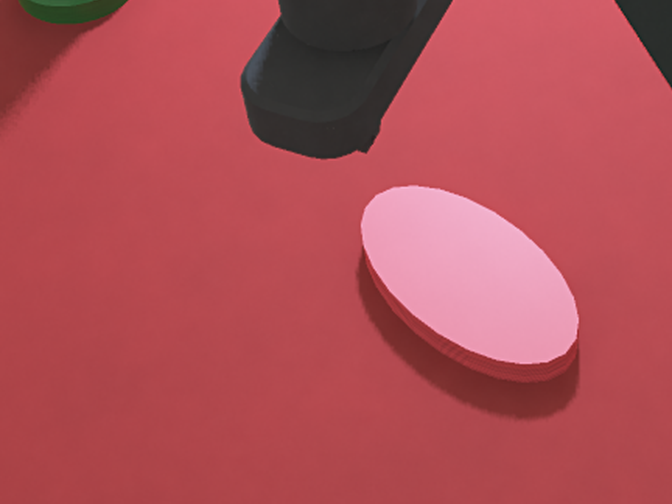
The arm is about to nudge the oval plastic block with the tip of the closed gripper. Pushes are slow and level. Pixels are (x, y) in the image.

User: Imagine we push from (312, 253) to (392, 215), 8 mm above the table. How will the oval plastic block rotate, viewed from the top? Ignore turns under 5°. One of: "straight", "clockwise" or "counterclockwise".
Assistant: clockwise
